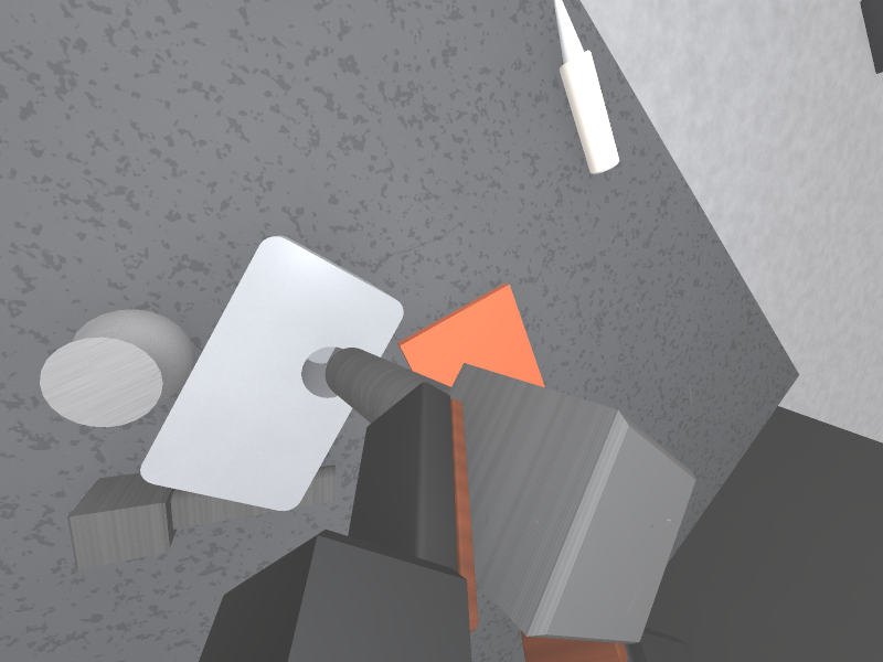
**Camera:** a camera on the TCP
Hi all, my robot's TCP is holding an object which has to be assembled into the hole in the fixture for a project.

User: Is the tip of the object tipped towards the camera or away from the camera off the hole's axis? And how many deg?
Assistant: 4° away
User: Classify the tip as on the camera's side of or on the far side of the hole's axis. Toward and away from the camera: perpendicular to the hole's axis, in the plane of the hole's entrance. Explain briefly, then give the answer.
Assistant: Tip at x=350, y=372, hole at x=330, y=372
Gap along the axis ≈ 8.1 mm
Pushed straight in, it lands at x=347, y=364
Its miss has a component of 2.9 px towards the camera
Scale that way ≈ 2.77 px/mm
Offset = 2.9 / 2.77 = 1.0 mm
=> Camera's side
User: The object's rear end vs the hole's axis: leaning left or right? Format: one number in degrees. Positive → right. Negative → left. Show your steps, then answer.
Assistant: Tip at x=350, y=372
50 mm back along its center line: x=433, y=422
If it were straight, that would be at x=387, y=460
The difference has a component of 56.3 px right
At about 5.05 px/mm, that's 56.3 / 5.05 = 11.1 mm
Its rear end leans asin(11.1 / 50) = 13° that way, so its tip points left
=> 13
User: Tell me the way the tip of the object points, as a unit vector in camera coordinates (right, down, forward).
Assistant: [-0.55, -0.11, 0.83]
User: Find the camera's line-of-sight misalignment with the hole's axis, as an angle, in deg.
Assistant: 21
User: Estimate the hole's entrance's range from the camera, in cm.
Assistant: 12.8 cm
